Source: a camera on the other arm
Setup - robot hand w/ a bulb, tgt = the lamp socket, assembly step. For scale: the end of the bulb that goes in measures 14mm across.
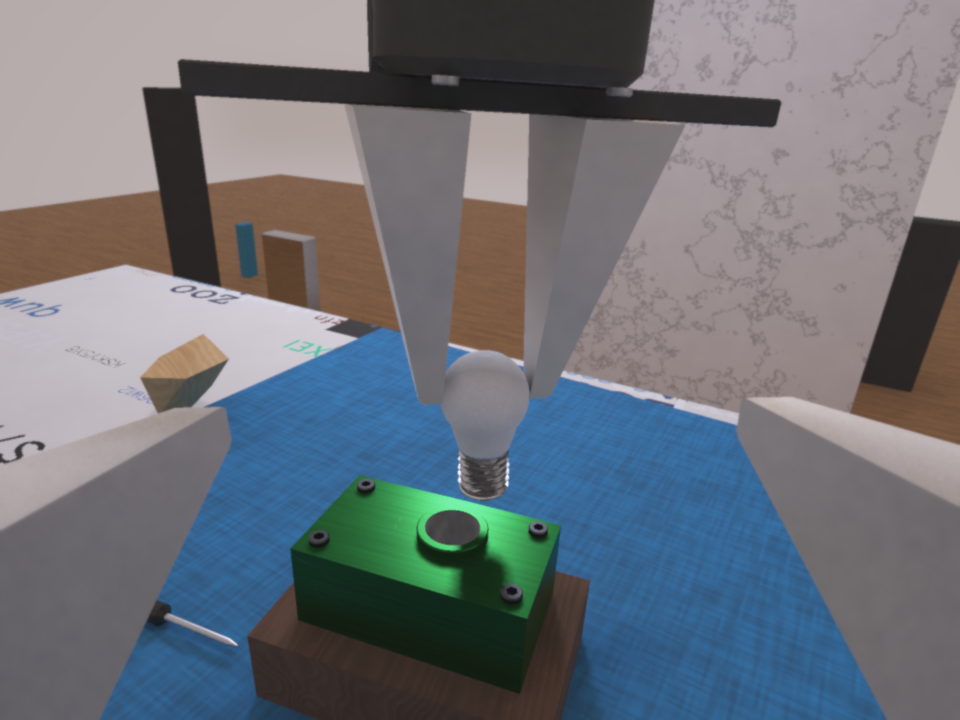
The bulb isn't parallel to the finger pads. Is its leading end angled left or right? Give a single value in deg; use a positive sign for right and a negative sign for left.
3

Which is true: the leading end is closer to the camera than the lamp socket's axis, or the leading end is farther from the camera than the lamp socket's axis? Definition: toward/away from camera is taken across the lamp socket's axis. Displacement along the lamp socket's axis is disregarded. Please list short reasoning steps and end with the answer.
Leading end at [483, 487], lamp socket at [452, 526]
Gap along the axis ≈ 9.6 mm
Pushed straight in, it lands at [481, 514]
Its miss has a component of 13.0 px farther from the camera
Scale that way ≈ 2.25 px/mm
Offset = 13.0 / 2.25 = 5.8 mm
So: Farther

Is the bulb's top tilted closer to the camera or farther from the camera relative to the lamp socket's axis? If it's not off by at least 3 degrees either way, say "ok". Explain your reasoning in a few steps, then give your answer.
Leading end at [483, 487]
30 mm back along its center line: [484, 391]
If it were straight, that would be at [488, 391]
The difference has a component of 0.4 px closer to the camera
At about 1.71 px/mm, that's 0.4 / 1.71 = 0.2 mm
Its top leans asin(0.2 / 30) = 0° that way
So: ok

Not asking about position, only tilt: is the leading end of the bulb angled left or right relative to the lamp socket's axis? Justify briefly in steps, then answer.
Leading end at [483, 487]
30 mm back along its center line: [484, 391]
If it were straight, that would be at [488, 391]
The difference has a component of 3.8 px left
At about 3.84 px/mm, that's 3.8 / 3.84 = 1.0 mm
Its top leans asin(1.0 / 30) = 2° that way, so its leading end points right
So: Right
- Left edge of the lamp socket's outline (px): [424, 525]
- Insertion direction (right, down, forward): [-0.04, 0.91, 0.42]
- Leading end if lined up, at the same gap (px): [453, 498]
